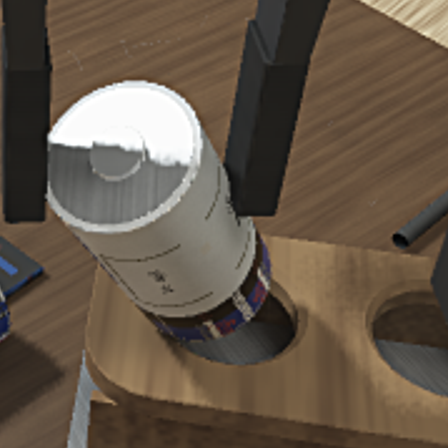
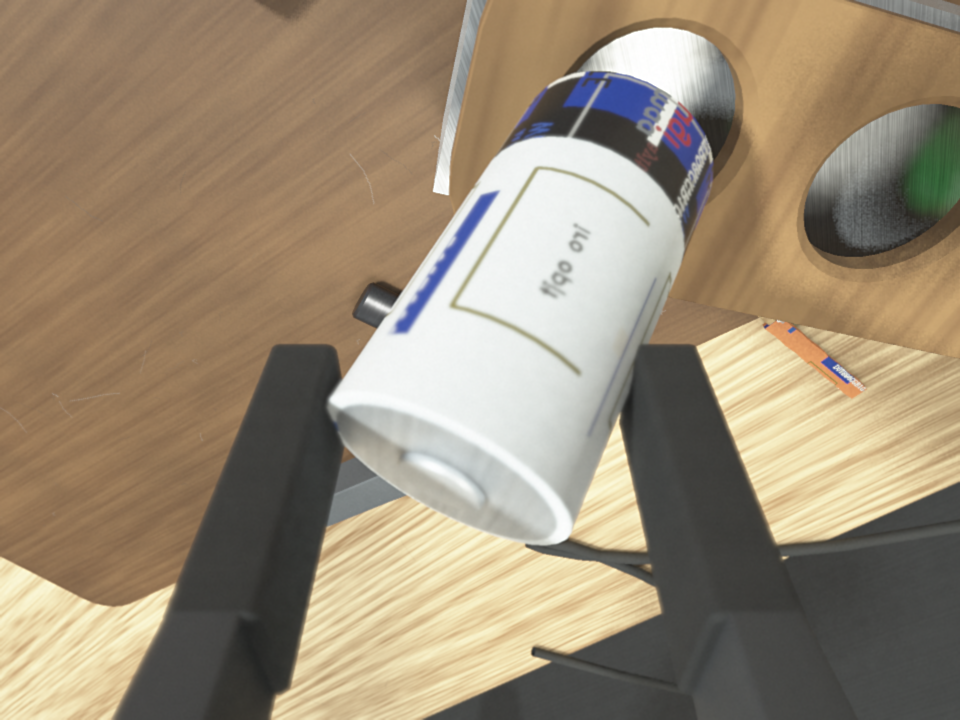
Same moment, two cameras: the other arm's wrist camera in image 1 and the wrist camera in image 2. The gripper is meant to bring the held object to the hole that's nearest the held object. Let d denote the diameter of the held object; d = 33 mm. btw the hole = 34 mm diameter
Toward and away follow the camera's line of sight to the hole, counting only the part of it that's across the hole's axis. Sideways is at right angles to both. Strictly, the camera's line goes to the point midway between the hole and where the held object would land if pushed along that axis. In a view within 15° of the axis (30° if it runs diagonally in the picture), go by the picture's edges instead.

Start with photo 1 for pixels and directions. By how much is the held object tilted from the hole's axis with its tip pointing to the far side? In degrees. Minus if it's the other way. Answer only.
26

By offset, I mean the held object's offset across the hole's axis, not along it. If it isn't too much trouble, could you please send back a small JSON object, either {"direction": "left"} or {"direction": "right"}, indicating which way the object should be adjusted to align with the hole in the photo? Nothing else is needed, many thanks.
{"direction": "right"}

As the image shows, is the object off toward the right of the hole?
No

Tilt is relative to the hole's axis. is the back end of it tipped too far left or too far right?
left

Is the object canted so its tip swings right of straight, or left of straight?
Right

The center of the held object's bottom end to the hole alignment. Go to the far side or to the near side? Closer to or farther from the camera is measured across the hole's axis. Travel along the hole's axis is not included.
far side

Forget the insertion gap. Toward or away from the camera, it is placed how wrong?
Too much toward the camera

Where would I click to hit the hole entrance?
(229, 304)

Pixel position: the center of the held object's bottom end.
(202, 275)

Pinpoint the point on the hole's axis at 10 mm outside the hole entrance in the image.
(235, 276)

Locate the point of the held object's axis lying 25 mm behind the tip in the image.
(171, 231)

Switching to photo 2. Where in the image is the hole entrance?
(649, 134)

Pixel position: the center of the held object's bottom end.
(612, 162)

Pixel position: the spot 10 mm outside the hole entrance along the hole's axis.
(660, 157)

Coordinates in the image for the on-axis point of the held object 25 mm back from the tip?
(555, 268)

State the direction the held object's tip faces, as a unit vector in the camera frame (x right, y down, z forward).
[0.43, -0.77, 0.47]

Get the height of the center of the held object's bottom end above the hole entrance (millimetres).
11.1

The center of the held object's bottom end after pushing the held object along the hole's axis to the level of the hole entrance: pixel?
(602, 137)

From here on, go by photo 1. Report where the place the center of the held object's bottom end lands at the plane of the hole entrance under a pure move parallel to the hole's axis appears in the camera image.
(196, 307)
